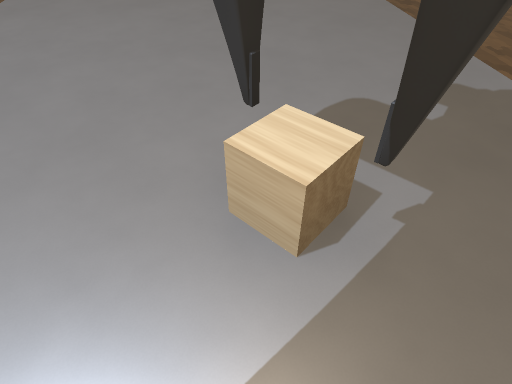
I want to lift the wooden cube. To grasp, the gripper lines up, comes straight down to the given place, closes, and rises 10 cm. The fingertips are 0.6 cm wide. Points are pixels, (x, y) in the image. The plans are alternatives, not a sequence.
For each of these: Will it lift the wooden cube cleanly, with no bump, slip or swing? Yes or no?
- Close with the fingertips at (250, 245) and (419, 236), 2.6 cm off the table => No
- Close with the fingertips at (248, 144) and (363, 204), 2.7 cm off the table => Yes
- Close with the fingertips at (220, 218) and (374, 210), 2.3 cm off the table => No
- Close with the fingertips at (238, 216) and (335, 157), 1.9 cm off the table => Yes
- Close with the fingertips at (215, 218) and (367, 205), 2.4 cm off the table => No
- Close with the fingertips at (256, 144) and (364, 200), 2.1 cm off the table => Yes
